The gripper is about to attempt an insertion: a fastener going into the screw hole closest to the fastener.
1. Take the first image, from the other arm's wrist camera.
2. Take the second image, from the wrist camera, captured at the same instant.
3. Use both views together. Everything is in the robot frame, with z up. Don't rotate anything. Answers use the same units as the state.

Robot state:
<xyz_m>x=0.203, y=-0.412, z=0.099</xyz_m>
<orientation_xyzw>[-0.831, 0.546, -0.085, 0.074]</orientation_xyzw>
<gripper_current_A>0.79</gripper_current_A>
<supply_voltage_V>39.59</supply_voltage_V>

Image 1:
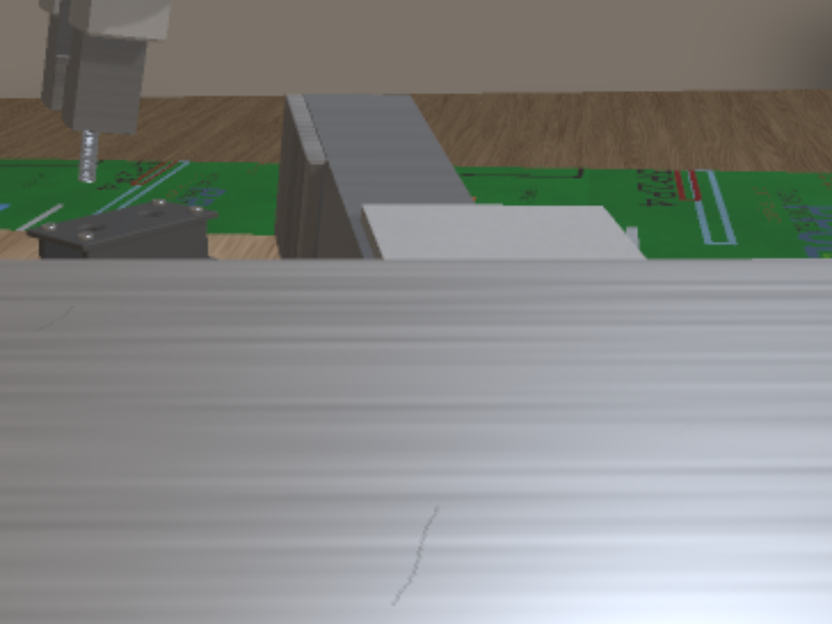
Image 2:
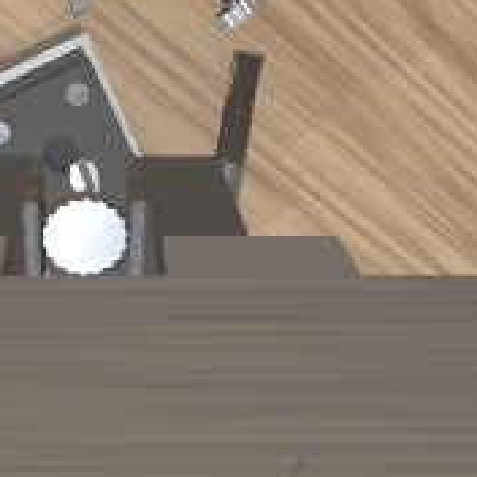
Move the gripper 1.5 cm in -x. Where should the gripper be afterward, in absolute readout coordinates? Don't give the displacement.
x=0.188, y=-0.412, z=0.099
